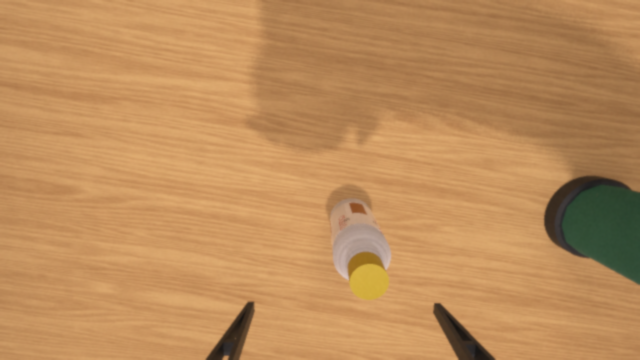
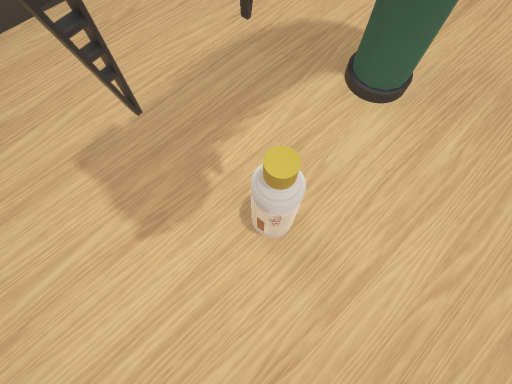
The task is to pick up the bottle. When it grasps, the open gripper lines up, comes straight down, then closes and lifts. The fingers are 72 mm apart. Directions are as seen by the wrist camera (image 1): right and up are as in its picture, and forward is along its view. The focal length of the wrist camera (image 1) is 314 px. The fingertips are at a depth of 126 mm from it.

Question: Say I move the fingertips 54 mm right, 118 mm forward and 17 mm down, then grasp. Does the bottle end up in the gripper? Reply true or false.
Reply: false

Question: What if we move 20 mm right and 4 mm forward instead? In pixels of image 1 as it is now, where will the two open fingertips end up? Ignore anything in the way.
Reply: (304, 302) and (477, 303)
